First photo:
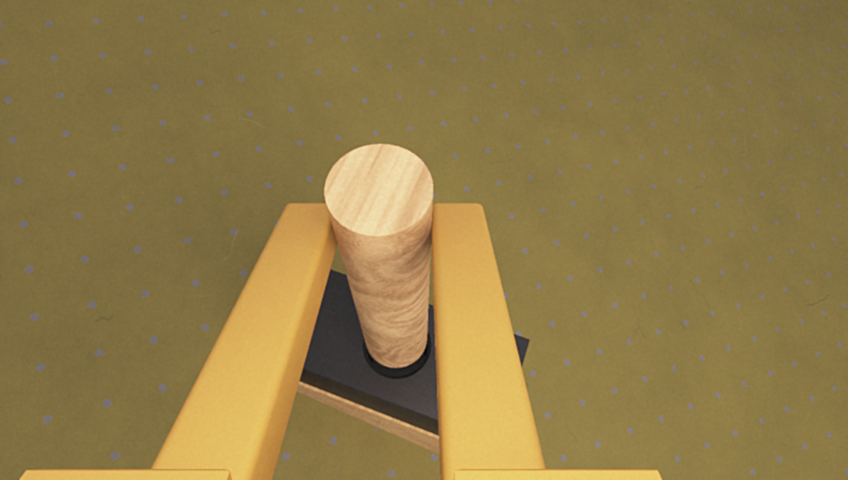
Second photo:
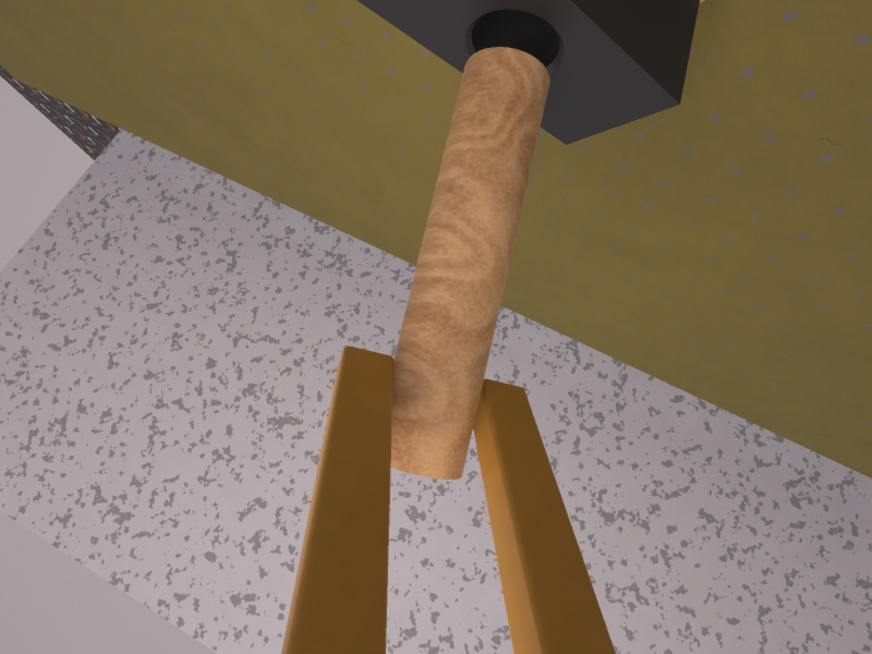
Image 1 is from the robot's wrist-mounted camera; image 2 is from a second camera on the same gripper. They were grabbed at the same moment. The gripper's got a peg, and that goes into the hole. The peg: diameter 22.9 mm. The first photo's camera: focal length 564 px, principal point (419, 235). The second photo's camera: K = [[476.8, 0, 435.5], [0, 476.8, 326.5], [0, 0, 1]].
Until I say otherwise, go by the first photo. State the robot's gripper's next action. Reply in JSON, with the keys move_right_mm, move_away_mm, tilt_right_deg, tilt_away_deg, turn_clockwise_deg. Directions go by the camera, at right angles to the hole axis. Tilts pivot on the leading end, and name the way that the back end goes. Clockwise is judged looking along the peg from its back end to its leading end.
{"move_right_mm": -0.1, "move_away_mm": -0.3, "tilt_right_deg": 0, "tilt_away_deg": 0, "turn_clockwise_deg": 0}
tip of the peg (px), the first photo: (396, 337)
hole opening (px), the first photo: (397, 344)
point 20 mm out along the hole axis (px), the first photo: (395, 327)
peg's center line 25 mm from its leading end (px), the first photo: (393, 314)
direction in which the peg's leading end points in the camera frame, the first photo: [0.00, 0.47, 0.89]
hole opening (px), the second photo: (513, 48)
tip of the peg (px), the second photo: (506, 77)
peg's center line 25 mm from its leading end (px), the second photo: (486, 165)
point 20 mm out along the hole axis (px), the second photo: (497, 117)
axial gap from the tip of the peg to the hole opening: 8.4 mm
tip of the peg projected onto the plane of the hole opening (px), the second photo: (513, 49)
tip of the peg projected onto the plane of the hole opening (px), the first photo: (397, 343)
